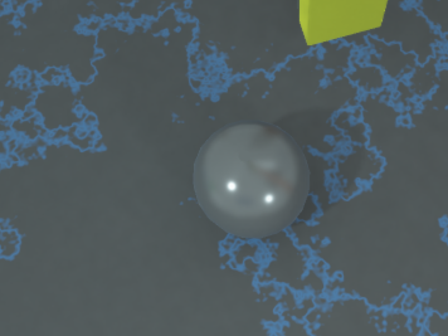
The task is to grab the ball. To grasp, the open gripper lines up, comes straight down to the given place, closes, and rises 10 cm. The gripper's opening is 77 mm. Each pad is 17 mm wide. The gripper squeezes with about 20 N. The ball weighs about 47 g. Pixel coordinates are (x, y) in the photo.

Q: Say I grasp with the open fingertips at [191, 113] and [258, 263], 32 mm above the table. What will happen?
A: It's held firmly, and lifts cleanly.
